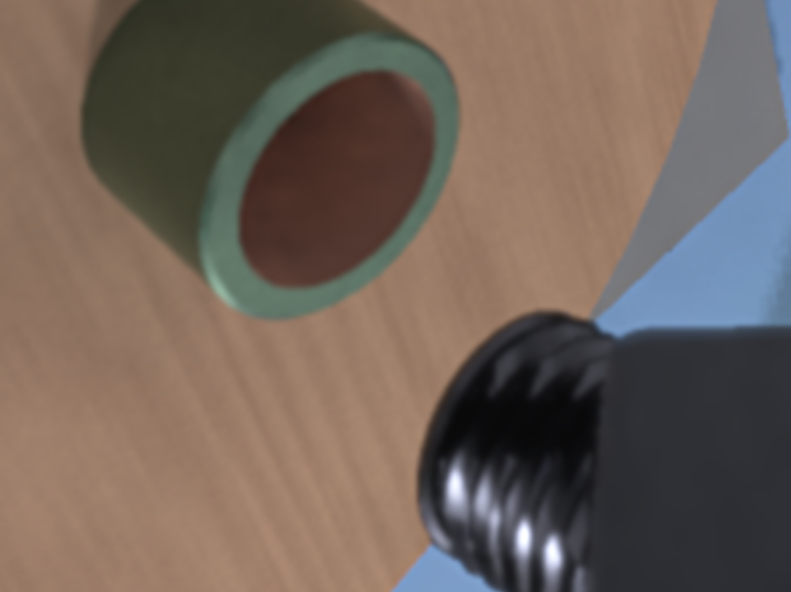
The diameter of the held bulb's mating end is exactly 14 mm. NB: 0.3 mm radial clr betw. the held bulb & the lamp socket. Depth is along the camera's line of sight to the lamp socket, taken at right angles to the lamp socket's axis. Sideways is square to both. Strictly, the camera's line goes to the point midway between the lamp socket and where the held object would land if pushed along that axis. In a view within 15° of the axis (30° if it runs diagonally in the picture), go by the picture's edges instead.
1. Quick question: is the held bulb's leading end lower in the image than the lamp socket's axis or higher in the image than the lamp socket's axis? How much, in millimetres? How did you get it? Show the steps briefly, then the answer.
Leading end at (508, 427), lamp socket at (341, 179)
Gap along the axis ≈ 19.3 mm
Pushed straight in, it lands at (312, 258)
Its miss has a component of 79.7 px down in the image
Scale that way ≈ 17.31 px/mm
Offset = 79.7 / 17.31 = 4.6 mm
=> lower, 4.6 mm

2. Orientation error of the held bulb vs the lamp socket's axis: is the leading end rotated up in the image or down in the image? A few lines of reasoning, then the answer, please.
Leading end at (508, 427)
10 mm back along its center line: (635, 509)
If it were straight, that would be at (629, 532)
The difference has a component of 21.5 px up in the image
At about 20.99 px/mm, that's 21.5 / 20.99 = 1.0 mm
Its back end leans asin(1.0 / 10) = 6° that way, so its leading end points down in the image
=> down

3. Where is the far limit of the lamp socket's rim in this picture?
(398, 228)
